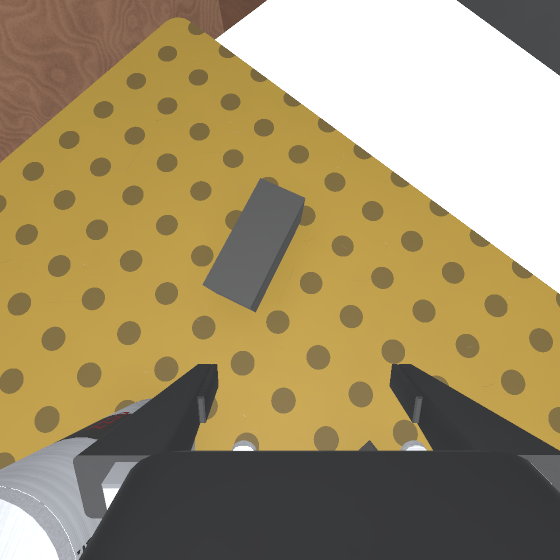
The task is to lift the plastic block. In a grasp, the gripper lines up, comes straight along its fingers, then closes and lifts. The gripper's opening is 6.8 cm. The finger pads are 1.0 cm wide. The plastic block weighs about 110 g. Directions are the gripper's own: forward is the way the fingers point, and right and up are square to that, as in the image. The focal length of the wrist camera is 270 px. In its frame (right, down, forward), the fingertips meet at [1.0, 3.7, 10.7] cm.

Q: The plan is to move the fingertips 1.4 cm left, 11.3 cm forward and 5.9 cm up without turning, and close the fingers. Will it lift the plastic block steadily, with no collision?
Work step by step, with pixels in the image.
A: Open fingertips: [227, 215] and [318, 215]
Their height above the table: 2.8 cm
Way in: clear.
The fingers overlap it by 1.8 cm from their tips.
Width at the pads: 4.6 cm
Once gripped, the pads press on it about 10° from head-on.
Weight: about 110 g
Center of mass: [257, 249]
The pads can hold that.
Answer: Yes.

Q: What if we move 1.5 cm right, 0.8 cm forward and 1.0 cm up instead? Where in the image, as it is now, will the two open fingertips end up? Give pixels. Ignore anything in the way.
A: [256, 343] and [420, 343]

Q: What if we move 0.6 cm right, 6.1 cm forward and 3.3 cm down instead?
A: [251, 364] and [356, 364]

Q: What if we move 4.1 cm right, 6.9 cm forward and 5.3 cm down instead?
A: [303, 383] and [401, 383]

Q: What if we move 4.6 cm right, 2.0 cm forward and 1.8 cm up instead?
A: [326, 313] and [477, 313]

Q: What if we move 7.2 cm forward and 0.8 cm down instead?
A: [242, 321] and [345, 321]

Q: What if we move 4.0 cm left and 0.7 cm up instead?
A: [113, 359] and [288, 359]

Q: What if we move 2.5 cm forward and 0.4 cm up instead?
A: [229, 336] and [370, 337]

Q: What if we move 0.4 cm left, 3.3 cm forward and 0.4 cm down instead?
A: [225, 343] and [357, 343]
